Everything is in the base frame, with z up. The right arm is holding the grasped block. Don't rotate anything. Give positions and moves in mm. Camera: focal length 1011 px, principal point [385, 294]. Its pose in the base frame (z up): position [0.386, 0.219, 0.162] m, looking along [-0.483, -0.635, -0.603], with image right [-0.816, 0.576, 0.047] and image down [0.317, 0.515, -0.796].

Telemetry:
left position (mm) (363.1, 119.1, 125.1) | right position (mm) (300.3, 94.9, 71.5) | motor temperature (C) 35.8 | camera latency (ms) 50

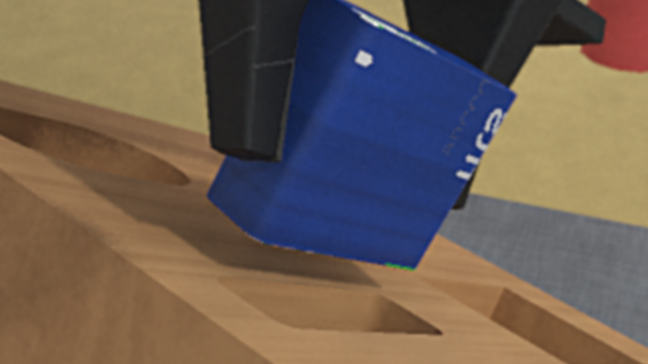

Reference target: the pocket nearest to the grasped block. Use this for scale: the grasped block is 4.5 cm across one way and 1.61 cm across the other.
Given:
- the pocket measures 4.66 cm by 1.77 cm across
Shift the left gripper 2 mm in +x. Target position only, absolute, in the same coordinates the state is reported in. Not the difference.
(365.1, 119.1, 125.1)
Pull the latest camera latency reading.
50 ms
